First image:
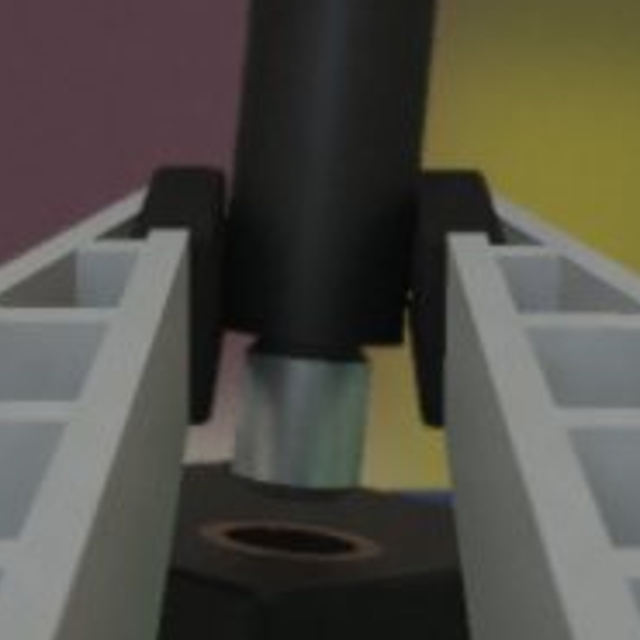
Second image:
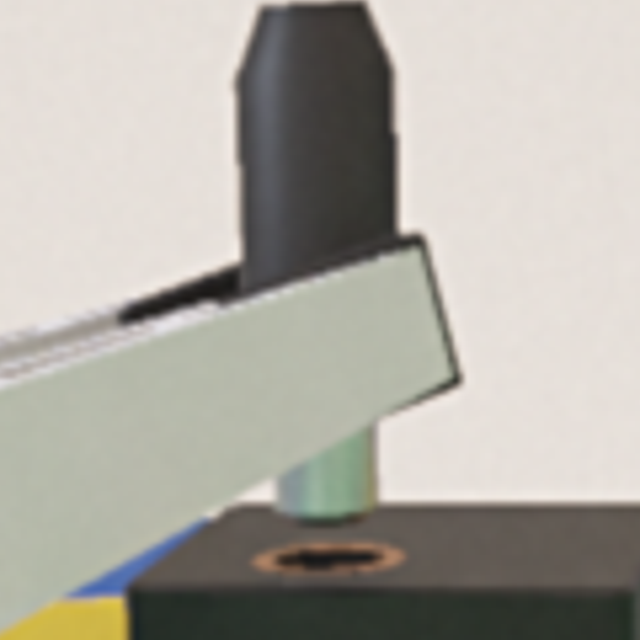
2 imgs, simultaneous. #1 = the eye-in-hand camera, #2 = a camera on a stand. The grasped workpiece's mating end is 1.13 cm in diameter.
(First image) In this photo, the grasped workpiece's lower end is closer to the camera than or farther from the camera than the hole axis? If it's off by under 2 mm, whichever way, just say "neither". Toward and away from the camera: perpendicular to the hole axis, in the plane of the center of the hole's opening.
neither
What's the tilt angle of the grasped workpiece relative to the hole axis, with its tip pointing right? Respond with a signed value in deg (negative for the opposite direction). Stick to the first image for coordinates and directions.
0
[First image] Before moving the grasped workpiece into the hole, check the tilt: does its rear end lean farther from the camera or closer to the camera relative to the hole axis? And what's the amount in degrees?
0°
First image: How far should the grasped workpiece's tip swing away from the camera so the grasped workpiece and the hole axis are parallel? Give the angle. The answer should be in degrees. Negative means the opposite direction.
0
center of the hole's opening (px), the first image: [290, 540]
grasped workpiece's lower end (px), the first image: [294, 495]
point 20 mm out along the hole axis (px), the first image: [314, 312]
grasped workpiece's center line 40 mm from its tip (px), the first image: [339, 40]
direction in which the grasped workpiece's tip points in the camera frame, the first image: [-0.10, 0.99, -0.01]
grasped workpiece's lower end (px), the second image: [327, 521]
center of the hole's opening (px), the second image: [329, 559]
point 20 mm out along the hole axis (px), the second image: [324, 366]
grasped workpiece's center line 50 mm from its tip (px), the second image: [313, 16]
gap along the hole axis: 4.0 mm
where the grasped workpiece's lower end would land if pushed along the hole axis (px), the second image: [328, 558]
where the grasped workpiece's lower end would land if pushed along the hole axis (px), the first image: [289, 540]
